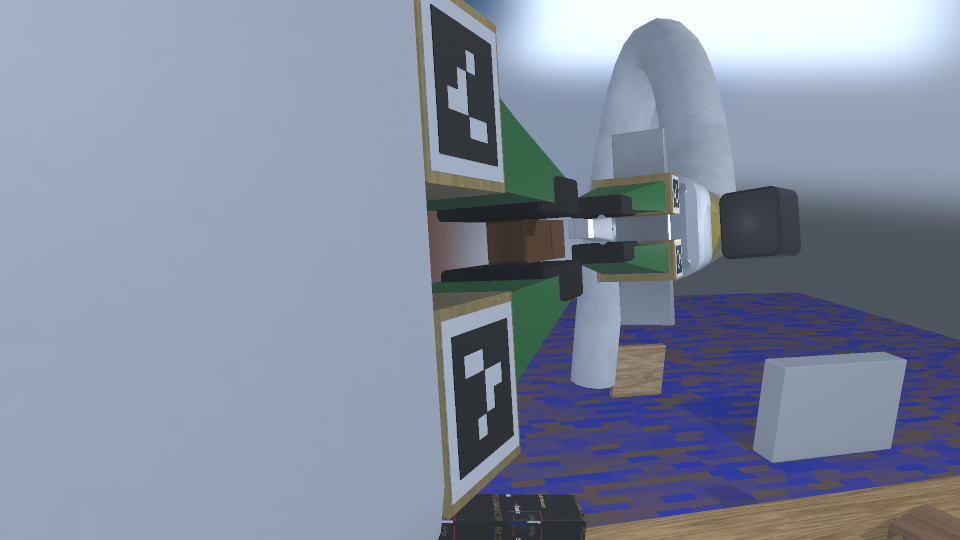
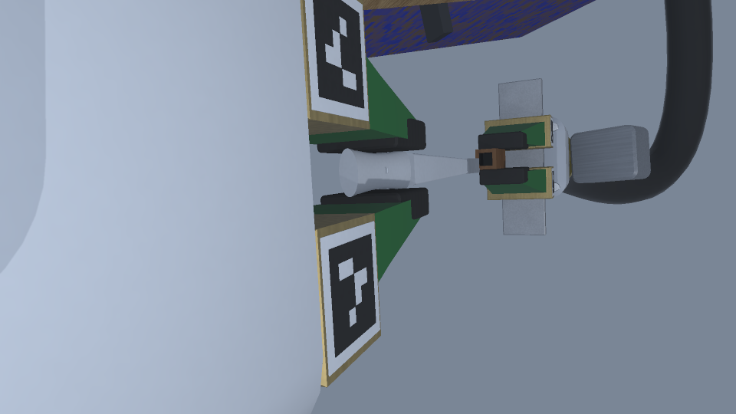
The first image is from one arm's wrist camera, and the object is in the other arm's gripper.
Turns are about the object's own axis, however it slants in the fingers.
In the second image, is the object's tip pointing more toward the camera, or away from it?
Away
